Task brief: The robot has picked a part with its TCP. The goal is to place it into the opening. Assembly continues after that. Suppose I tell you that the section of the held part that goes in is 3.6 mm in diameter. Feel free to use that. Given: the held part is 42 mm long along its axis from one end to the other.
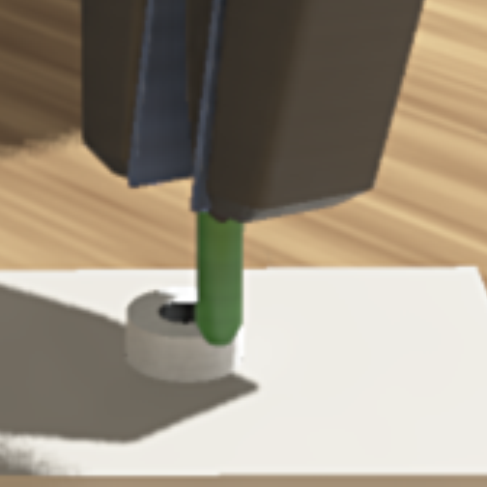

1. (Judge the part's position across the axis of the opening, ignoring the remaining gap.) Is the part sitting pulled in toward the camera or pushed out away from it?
Pulled in toward the camera, 4.9 mm.
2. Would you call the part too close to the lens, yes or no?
Yes
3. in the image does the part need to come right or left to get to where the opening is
left
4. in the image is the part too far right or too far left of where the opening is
too far right
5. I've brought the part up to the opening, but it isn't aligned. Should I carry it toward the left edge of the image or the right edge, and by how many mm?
The left edge, 2.6 mm
